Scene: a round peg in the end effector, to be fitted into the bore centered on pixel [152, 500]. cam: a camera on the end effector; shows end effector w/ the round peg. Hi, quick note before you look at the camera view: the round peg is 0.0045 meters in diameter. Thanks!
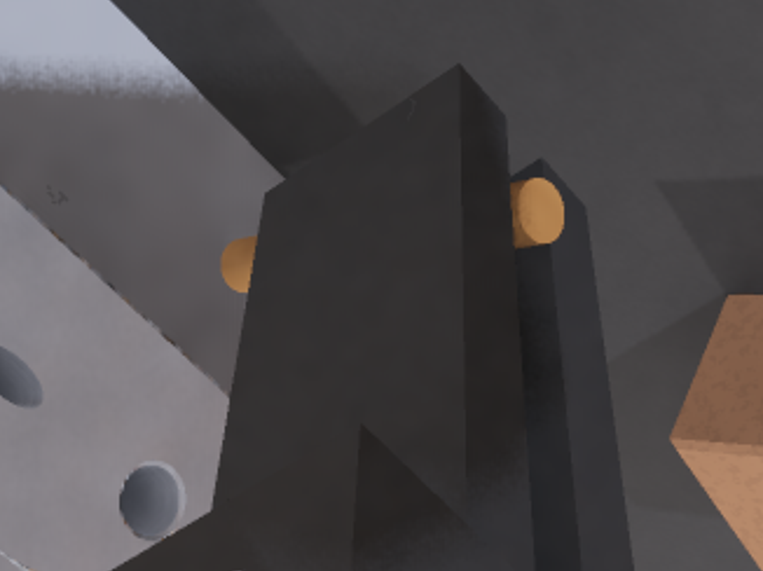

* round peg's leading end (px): (243, 265)
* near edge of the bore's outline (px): (123, 504)
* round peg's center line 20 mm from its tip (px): (400, 236)
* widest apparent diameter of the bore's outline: 71 px
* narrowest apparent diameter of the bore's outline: 58 px
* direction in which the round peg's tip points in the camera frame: [-0.66, 0.19, 0.73]
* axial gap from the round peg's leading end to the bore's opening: 4.9 mm
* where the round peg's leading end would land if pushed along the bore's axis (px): (209, 271)

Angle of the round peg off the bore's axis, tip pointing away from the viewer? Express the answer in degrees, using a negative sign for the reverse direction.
0.1

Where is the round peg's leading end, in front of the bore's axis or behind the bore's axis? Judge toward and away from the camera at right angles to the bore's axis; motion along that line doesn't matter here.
behind

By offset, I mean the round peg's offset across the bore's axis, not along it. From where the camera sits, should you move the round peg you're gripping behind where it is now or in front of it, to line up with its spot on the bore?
In front
